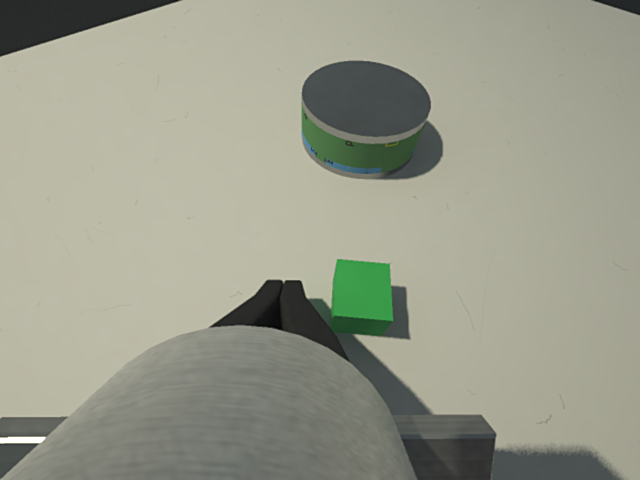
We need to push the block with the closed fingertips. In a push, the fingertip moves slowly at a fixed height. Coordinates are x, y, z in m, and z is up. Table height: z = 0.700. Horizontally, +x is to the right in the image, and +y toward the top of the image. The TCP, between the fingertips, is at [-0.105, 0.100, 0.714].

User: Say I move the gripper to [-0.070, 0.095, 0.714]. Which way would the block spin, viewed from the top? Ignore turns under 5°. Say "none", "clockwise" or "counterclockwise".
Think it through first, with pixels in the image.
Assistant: The push goes from [283, 298] to [357, 310].
In the image, it goes mostly right.
The center of mass is at [359, 298].
The push's line passes below the center of mass.
Pushing right, below the center of mass, turns it counterclockwise.
Answer: counterclockwise

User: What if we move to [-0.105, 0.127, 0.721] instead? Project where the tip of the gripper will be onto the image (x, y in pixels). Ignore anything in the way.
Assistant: [286, 241]
